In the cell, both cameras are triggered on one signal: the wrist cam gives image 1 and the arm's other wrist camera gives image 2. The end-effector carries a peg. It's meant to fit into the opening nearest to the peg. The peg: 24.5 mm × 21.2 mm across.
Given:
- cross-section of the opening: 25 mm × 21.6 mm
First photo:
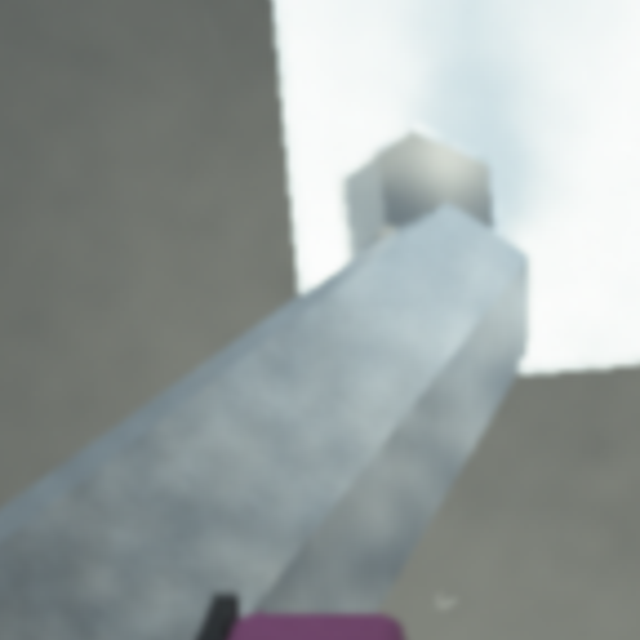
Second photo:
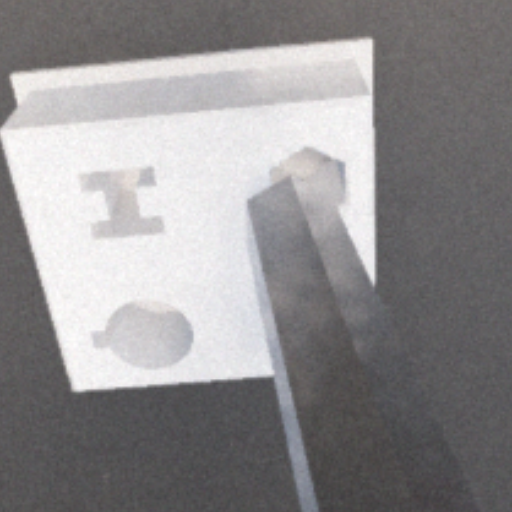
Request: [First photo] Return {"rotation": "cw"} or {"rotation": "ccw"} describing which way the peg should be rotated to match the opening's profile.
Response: {"rotation": "ccw"}
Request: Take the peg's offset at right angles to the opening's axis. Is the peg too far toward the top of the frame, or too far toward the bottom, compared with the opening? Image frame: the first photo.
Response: Too far toward the bottom
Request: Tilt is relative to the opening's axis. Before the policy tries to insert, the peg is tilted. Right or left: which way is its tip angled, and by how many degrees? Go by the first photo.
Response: Right, 6 degrees
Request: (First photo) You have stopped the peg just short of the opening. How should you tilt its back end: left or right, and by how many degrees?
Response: Right, 6°
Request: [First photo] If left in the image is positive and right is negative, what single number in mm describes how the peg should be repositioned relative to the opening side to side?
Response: +7.5 mm
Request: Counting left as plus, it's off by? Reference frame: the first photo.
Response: -7.5 mm
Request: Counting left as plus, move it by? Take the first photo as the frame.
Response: 7.5 mm
